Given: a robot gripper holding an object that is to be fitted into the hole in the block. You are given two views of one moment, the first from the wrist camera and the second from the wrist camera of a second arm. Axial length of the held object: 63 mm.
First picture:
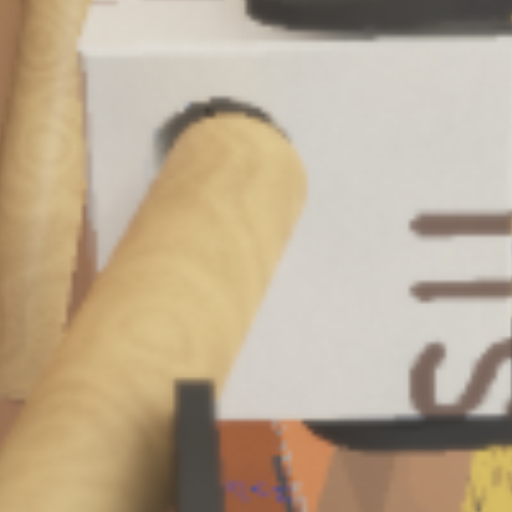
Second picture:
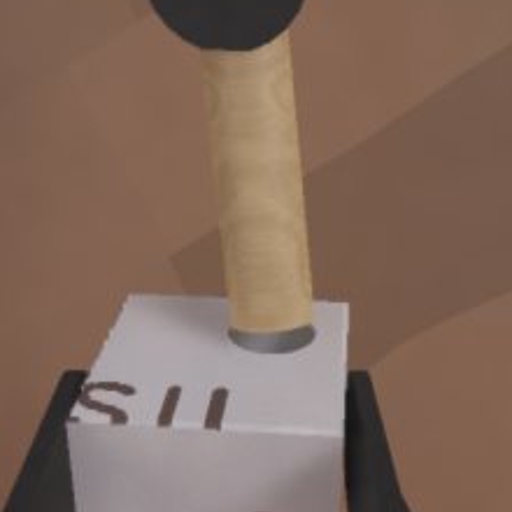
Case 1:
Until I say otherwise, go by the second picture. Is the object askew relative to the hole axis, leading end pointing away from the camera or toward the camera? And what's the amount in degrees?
13 degrees toward

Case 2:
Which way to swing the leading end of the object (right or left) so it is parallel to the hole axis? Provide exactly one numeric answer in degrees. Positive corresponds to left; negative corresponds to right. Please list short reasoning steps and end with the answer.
Leading end at [272, 320]
30 mm back along its center line: [250, 102]
If it were straight, that would be at [273, 108]
The difference has a component of 23.9 px left
At about 7.77 px/mm, that's 23.9 / 7.77 = 3.1 mm
Its tail end leans asin(3.1 / 30) = 6° that way, so its leading end points right
=> 6

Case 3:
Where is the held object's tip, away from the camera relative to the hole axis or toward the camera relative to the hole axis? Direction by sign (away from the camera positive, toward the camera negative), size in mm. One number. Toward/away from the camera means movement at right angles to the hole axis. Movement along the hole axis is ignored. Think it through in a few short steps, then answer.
The second picture: leading end at [272, 320], hole at [272, 332]
The first picture: leading end at [237, 179], hole at [220, 170]
Let g be the gap along the axis, d the offset away from the second picture's camera, and s the offset to the right in the second picture
s ≈ 0.1 mm
In the second picture it looks 1.7 mm out along the axis: 0.88 g + 0.47 d = 1.7
In the first picture it looks 1.5 mm across the axis (right is positive): -0.97 d - 0.23 s = 1.5
Solving: g = 2.8 mm, d = -1.6 mm
=> -1.6
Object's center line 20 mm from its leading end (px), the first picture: [172, 308]
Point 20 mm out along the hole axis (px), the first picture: [209, 268]
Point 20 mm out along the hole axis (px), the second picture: [272, 200]
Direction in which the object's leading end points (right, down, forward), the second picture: [0.10, 0.96, 0.26]
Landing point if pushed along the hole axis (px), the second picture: [272, 337]
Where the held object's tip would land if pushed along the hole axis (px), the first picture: [238, 167]
